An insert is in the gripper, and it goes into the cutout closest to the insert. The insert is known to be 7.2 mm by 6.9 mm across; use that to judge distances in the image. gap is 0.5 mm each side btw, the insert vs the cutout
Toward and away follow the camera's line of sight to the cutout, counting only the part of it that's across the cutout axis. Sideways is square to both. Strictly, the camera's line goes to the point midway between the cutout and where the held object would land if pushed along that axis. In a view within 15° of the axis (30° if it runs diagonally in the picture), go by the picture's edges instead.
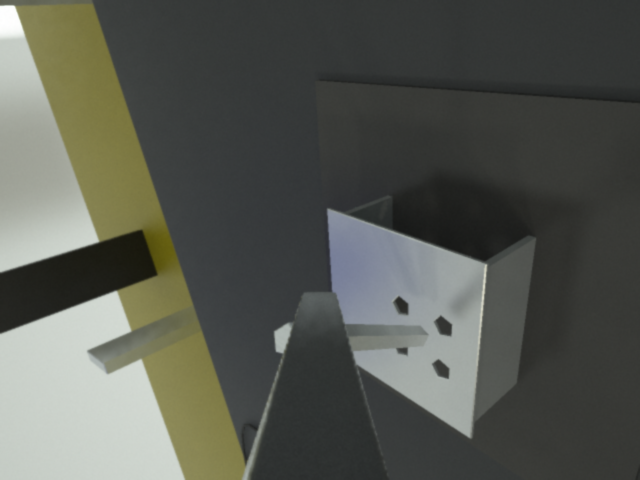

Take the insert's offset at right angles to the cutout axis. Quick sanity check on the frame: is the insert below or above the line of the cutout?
Above
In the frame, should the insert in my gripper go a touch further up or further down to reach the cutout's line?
down
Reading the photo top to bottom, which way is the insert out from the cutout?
Toward the top
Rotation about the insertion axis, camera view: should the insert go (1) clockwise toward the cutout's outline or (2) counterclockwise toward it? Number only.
2
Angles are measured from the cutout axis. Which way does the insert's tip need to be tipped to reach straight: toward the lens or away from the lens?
Toward the lens, by 32°.
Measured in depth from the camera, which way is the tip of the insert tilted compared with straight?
Away from the camera
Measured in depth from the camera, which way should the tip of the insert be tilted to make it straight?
Toward the camera
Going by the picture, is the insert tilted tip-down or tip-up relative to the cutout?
tip-down
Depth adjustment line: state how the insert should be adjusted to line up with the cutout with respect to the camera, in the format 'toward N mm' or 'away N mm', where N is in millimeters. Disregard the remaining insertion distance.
toward 1.2 mm
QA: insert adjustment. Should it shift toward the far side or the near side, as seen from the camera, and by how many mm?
Near side, 1.2 mm
